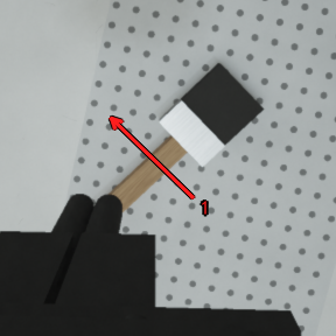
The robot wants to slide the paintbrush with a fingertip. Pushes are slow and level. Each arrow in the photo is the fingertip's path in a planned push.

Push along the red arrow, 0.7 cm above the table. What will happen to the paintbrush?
It slides, and turns clockwise by about 45° (seen from above).
